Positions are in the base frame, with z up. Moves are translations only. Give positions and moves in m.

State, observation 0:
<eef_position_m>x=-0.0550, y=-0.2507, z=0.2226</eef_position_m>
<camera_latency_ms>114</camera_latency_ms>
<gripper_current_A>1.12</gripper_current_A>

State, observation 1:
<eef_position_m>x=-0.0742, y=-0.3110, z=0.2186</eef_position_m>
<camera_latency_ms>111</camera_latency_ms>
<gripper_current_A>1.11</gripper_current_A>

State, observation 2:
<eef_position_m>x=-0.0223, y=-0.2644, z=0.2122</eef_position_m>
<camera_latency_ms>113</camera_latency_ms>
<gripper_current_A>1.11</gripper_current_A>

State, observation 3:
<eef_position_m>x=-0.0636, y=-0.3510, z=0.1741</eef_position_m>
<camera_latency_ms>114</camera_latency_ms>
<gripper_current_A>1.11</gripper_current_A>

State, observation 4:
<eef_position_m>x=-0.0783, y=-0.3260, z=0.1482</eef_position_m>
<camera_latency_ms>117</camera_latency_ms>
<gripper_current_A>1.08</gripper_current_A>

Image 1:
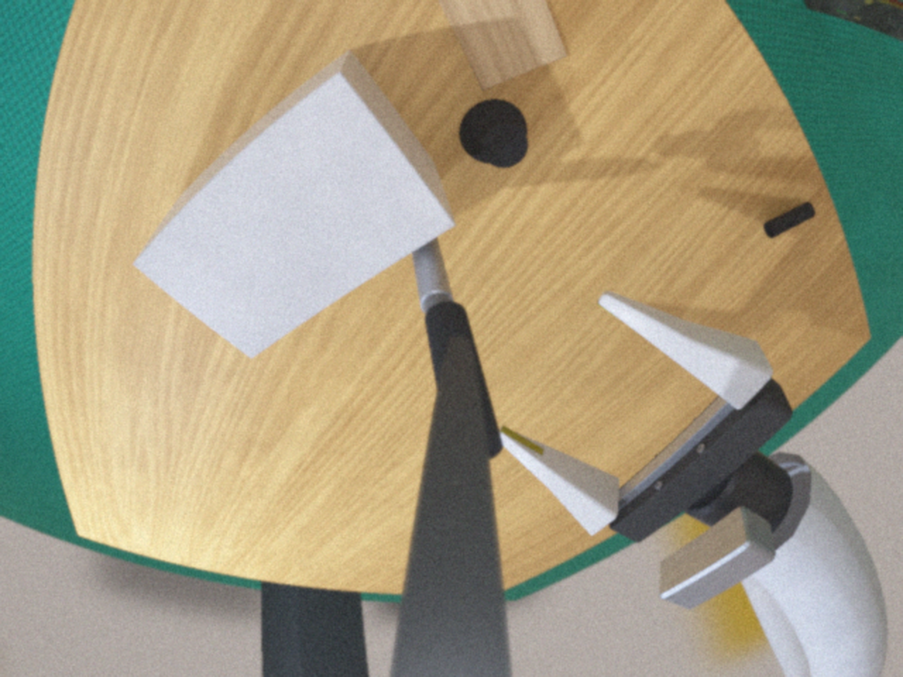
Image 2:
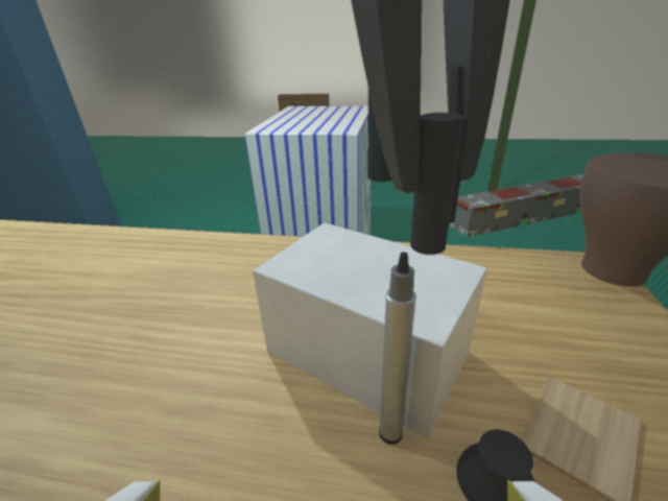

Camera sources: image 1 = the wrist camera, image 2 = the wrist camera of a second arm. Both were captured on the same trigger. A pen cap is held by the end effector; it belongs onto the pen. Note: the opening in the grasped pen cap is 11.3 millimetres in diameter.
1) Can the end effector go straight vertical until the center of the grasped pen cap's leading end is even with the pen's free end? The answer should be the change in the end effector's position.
x=0.0000, y=0.0000, z=-0.0003
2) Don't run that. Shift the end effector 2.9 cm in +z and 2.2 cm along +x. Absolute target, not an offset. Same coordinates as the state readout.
x=-0.0563, y=-0.3260, z=0.1772
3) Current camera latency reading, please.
117 ms
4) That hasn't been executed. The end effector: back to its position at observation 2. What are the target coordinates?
x=-0.0223, y=-0.2644, z=0.2122
